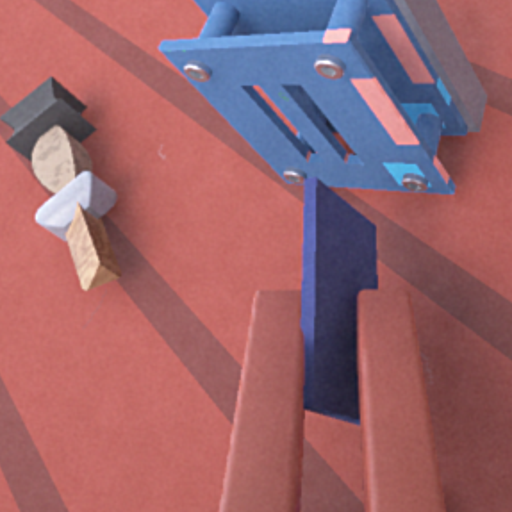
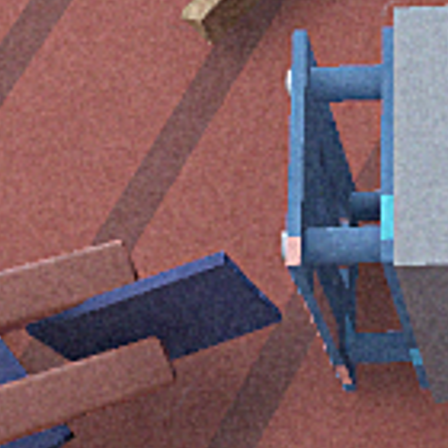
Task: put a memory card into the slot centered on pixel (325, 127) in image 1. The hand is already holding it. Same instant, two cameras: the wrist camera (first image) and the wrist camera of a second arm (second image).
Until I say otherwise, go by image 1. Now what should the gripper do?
Swing the memory card's back end 17° left, pivoting on its leading end. Shift the memory card 6.9 mm left and 2.1 mm to the near side. Then slide it straight in.
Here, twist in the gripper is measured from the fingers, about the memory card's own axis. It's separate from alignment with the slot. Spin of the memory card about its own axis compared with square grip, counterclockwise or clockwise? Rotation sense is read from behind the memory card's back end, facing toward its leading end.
Counterclockwise
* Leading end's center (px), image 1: (342, 202)
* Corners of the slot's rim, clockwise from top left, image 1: (281, 84), (300, 84), (364, 164), (346, 163)
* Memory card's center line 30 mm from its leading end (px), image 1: (344, 403)
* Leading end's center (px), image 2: (254, 287)
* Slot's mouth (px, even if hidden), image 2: (320, 242)
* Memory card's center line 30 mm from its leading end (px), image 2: (77, 350)
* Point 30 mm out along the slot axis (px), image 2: (125, 251)
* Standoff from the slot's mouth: 11.3 mm
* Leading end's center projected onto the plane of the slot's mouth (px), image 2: (326, 284)
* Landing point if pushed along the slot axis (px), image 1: (360, 144)
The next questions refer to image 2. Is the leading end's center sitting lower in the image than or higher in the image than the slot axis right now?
Lower
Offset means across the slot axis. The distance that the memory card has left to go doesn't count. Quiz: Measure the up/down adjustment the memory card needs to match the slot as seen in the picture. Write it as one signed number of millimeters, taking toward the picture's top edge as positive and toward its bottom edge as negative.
+6.6 mm
